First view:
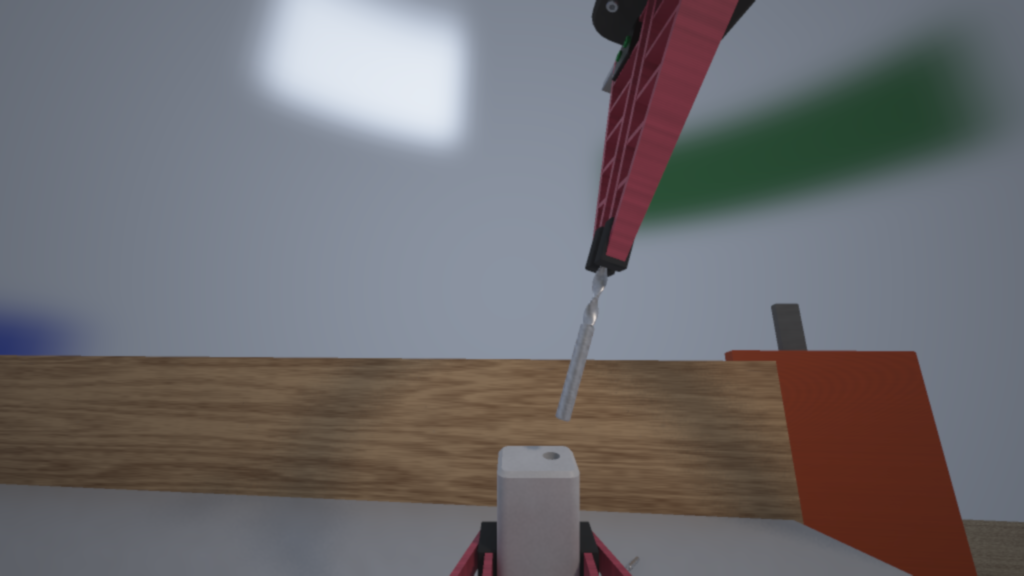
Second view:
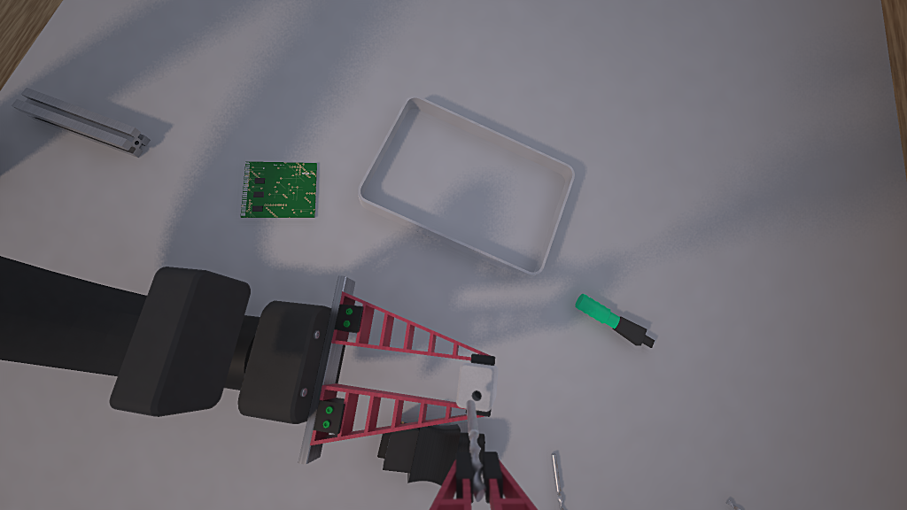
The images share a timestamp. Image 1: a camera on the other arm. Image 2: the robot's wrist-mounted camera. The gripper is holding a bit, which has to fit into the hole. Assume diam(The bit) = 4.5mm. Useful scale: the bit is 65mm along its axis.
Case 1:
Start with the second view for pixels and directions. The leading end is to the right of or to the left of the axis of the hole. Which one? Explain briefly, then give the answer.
Leading end at [470, 403], hole at [476, 395]
Gap along the axis ≈ 11.7 mm
Pushed straight in, it lands at [472, 401]
Its miss has a component of 3.9 px to the left
Scale that way ≈ 1.86 px/mm
Offset = 3.9 / 1.86 = 2.1 mm
Answer: Left
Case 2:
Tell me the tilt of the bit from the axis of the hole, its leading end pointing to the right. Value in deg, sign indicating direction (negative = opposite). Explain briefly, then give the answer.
Leading end at [470, 403]
50 mm back along its center line: [477, 465]
If it were straight, that would be at [455, 418]
The difference has a component of 20.1 px to the right
At about 2.72 px/mm, that's 20.1 / 2.72 = 7.4 mm
Its tail end leans asin(7.4 / 50) = 9° that way, so its leading end points to the left
Answer: -9
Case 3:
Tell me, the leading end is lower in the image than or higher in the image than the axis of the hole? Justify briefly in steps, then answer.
Leading end at [470, 403], hole at [476, 395]
Gap along the axis ≈ 11.7 mm
Pushed straight in, it lands at [472, 401]
Its miss has a component of 5.7 px toward the bottom of the picture
Scale that way ≈ 2.0 px/mm
Offset = 5.7 / 2.0 = 2.8 mm
Answer: Lower
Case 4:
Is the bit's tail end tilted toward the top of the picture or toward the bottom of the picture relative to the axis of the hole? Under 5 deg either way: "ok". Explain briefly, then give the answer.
Leading end at [470, 403]
50 mm back along its center line: [477, 465]
If it were straight, that would be at [455, 418]
The difference has a component of 47.8 px toward the bottom of the picture
At about 3.04 px/mm, that's 47.8 / 3.04 = 15.7 mm
Its tail end leans asin(15.7 / 50) = 18° that way, so its leading end points toward the top of the picture
Answer: Down
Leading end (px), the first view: [562, 419]
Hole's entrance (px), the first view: [551, 455]
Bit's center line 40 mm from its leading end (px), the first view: [596, 293]
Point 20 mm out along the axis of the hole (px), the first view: [551, 390]
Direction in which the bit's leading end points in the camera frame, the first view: [-0.29, 0.94, -0.17]
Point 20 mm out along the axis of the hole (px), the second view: [472, 399]
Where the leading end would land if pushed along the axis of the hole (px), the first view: [562, 458]
